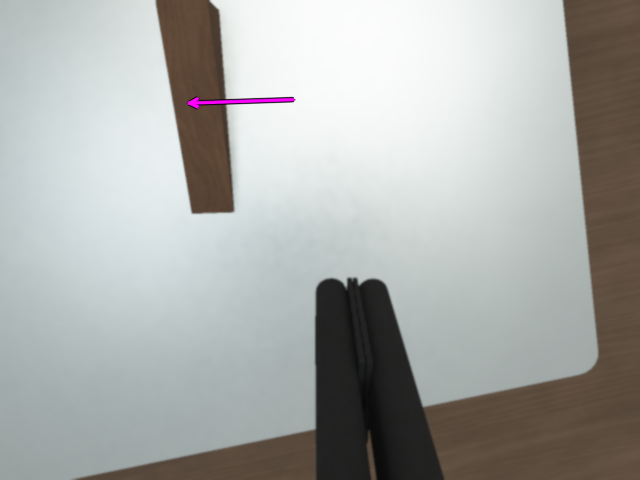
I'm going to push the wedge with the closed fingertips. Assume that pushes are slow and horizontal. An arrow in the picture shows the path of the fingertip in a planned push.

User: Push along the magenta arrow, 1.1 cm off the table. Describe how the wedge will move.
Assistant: It slides, and turns clockwise by about 30° (seen from above).
